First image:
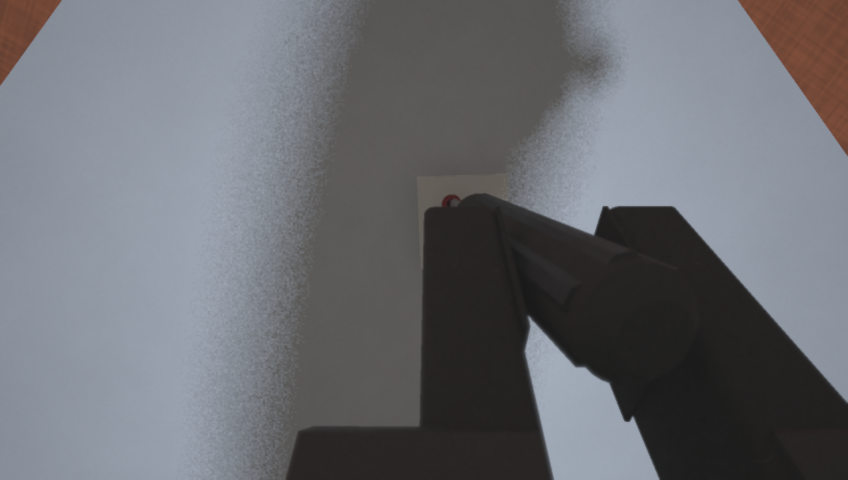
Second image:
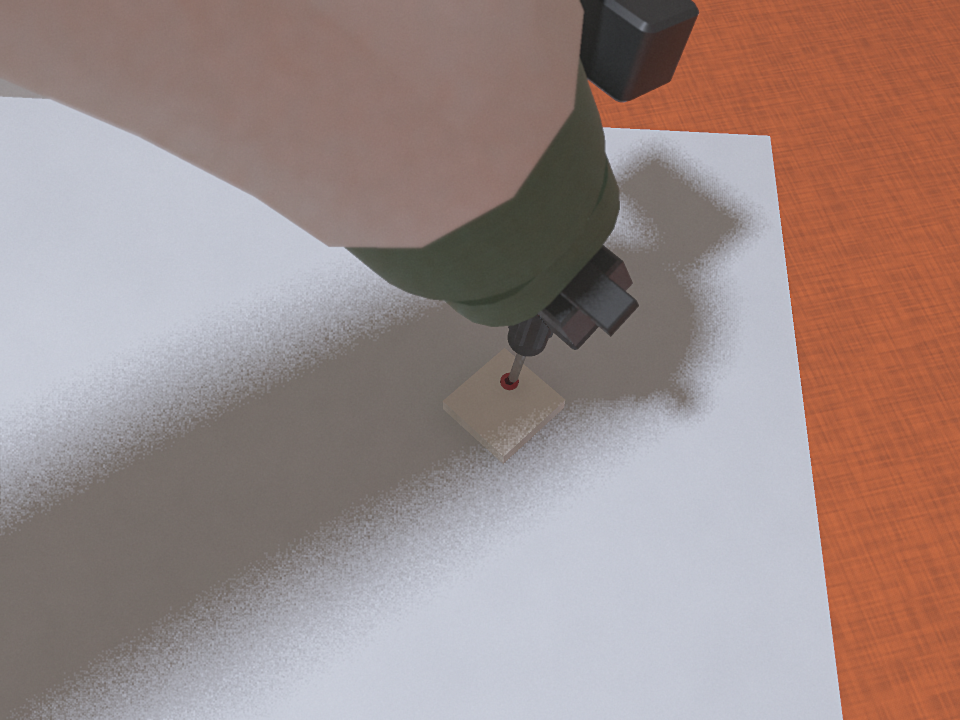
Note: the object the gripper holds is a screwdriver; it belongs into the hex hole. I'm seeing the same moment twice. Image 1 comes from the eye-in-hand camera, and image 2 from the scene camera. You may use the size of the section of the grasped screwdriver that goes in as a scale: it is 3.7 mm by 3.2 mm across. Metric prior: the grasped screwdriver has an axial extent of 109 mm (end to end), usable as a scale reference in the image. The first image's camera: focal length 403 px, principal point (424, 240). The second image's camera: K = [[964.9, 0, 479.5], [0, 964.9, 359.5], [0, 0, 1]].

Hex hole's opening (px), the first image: (451, 204)
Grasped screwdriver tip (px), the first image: (454, 203)
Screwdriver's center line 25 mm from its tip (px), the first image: (470, 213)
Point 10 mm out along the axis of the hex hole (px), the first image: (453, 209)
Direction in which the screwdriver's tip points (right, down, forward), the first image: [-0.11, -0.22, 0.97]
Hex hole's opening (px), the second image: (509, 380)
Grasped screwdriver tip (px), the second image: (512, 378)
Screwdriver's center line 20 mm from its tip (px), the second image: (520, 356)
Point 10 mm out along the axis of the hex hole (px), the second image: (510, 368)
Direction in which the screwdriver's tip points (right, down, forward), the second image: [-0.12, 0.43, 0.89]
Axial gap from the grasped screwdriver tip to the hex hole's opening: 2.0 mm
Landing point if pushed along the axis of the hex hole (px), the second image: (512, 381)
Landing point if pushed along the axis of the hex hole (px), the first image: (454, 202)
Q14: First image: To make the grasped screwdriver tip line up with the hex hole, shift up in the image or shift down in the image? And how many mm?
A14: 0.8 mm down
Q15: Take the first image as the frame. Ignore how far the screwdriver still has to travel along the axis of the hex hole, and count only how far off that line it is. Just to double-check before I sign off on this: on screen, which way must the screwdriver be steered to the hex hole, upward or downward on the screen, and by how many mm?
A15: Downward, 0.8 mm
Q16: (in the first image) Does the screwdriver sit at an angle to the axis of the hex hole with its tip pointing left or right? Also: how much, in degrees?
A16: 7 deg left
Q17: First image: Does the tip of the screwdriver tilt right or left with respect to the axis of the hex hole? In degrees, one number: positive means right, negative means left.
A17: -7
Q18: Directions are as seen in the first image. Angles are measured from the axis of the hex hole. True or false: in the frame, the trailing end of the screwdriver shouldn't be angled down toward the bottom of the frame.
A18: False
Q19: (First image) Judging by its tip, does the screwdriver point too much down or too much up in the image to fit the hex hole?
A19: down
